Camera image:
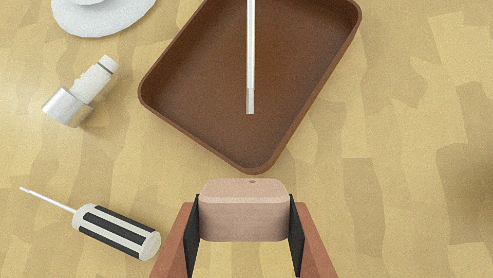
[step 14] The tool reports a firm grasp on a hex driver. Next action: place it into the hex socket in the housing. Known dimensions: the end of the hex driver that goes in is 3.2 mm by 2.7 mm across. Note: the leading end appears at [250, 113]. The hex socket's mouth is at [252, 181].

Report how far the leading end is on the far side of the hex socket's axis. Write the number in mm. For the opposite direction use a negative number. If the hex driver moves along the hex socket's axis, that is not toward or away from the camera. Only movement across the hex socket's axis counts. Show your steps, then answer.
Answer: Leading end at [250, 113], hex socket at [252, 181]
Gap along the axis ≈ 29.3 mm
Pushed straight in, it lands at [249, 185]
Its miss has a component of 3.8 px nearer to the camera
Scale that way ≈ 0.75 px/mm
Offset = 3.8 / 0.75 = 5.1 mm
Final answer: -5.1
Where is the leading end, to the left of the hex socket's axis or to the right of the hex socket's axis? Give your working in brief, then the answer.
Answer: Leading end at [250, 113], hex socket at [252, 181]
Gap along the axis ≈ 29.3 mm
Pushed straight in, it lands at [249, 185]
Its miss has a component of 2.7 px to the left
Scale that way ≈ 2.36 px/mm
Offset = 2.7 / 2.36 = 1.1 mm
Final answer: left
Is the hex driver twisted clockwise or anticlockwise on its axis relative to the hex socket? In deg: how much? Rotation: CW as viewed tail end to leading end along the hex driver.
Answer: Can't tell exactly from this view: somewhere between 8 degrees clockwise and 51 degrees anticlockwise. I'd look again from closer, or from another side.
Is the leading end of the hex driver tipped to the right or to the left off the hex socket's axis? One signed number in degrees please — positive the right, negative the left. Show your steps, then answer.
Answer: Leading end at [250, 113]
30 mm back along its center line: [250, 35]
If it were straight, that would be at [250, 35]
The difference has a component of 0.1 px to the left
At about 2.6 px/mm, that's 0.1 / 2.6 = 0.0 mm
Its tail end leans asin(0.0 / 30) = 0° that way
Final answer: 0
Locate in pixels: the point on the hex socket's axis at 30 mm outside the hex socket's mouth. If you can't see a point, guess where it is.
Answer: [253, 112]
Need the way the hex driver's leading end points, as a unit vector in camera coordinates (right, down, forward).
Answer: [-0.01, 1.00, 0.10]
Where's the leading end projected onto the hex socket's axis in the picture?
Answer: [253, 113]
